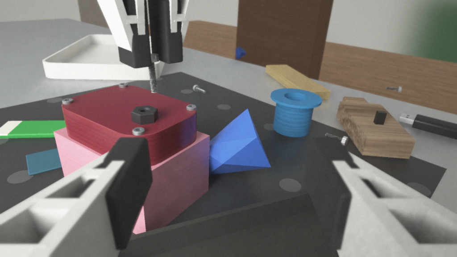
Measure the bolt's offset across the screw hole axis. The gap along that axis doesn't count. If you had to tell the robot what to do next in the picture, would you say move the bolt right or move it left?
I'd say move it left.
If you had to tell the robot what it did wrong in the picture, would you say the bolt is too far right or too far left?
I'd say it's too far right.
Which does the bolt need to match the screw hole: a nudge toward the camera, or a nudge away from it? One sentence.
It needs a nudge toward the camera.
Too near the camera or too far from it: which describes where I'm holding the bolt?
Too far from it.
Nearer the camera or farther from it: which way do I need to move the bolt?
Nearer the camera.
